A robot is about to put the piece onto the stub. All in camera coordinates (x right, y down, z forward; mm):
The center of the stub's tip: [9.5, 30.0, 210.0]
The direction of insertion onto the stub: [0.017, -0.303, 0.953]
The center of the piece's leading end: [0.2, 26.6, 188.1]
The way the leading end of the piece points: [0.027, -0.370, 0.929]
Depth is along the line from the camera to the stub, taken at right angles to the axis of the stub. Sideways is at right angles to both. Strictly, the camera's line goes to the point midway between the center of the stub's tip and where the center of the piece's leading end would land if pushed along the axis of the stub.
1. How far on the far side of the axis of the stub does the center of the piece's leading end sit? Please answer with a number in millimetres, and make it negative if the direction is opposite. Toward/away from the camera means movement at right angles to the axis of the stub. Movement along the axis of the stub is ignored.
-10.1
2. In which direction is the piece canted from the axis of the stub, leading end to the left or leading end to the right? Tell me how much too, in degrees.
right, 1°
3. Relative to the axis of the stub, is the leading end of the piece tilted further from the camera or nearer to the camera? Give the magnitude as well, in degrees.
nearer, 4°
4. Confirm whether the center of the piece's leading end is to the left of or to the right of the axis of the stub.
left
